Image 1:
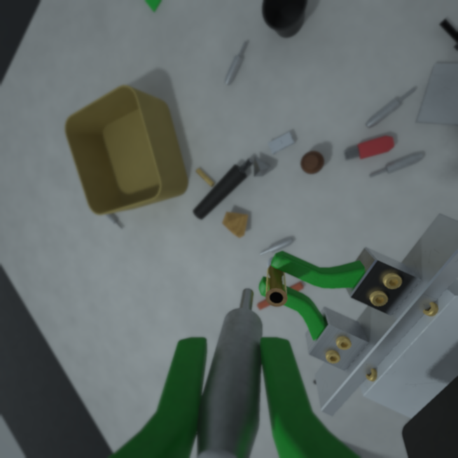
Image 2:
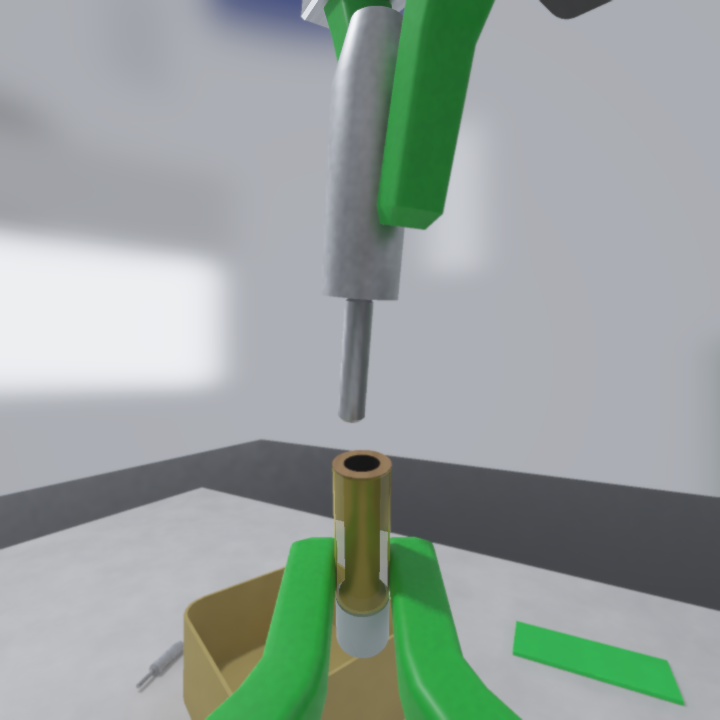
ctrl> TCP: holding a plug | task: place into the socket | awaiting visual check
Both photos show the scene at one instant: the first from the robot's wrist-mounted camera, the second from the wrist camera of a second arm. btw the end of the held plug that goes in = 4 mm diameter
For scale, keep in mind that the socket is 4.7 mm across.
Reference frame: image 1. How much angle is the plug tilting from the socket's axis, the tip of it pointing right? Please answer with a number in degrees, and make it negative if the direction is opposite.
-1

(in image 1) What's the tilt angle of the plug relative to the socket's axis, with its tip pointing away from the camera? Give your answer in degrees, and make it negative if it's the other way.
4

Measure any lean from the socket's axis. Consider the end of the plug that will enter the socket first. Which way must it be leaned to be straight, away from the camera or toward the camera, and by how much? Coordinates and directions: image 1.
Toward the camera, 4°

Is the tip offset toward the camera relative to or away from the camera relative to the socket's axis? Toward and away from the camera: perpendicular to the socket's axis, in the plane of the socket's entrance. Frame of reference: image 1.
toward
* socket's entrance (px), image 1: (276, 297)
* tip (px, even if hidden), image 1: (248, 292)
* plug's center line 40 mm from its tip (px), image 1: (230, 399)
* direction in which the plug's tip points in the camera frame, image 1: [0.15, -0.25, 0.96]
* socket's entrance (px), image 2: (361, 463)
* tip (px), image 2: (351, 419)
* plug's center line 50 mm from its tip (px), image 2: (378, 31)
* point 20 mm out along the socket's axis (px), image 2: (361, 302)
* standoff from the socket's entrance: 0.0020 m
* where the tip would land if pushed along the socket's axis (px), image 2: (351, 432)
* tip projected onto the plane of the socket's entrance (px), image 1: (248, 289)

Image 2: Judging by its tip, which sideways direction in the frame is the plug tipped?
Left

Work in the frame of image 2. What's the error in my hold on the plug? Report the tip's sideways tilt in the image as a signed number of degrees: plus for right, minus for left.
-4°

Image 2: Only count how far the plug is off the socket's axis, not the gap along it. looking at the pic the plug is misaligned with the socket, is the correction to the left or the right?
to the right
